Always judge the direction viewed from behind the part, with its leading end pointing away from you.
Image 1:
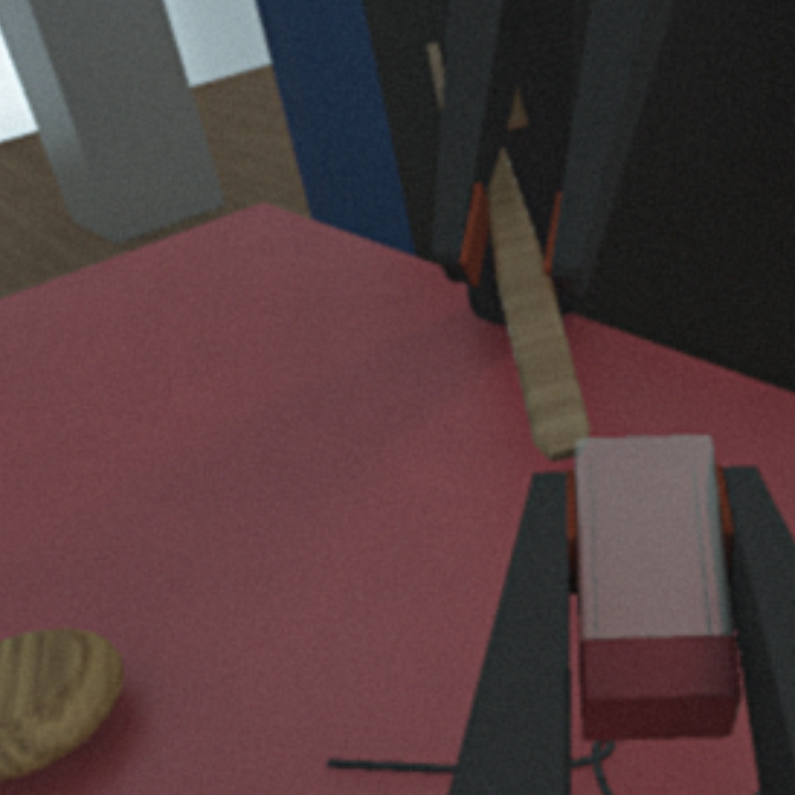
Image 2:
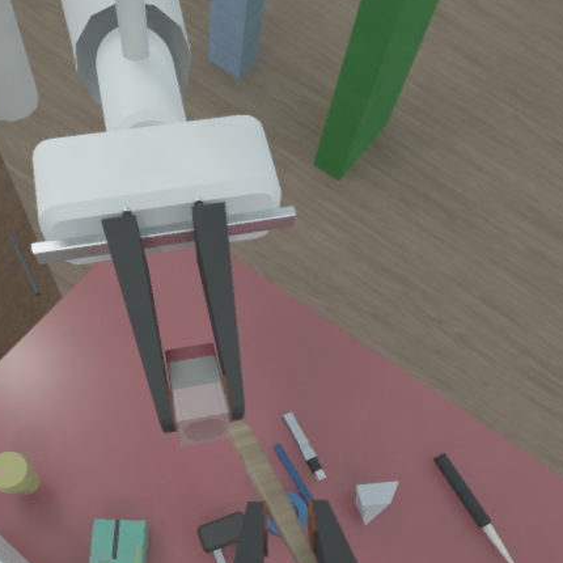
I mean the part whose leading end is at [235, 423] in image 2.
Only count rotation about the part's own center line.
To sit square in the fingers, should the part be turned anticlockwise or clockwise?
anticlockwise

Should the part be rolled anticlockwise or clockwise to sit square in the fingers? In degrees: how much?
9° anticlockwise
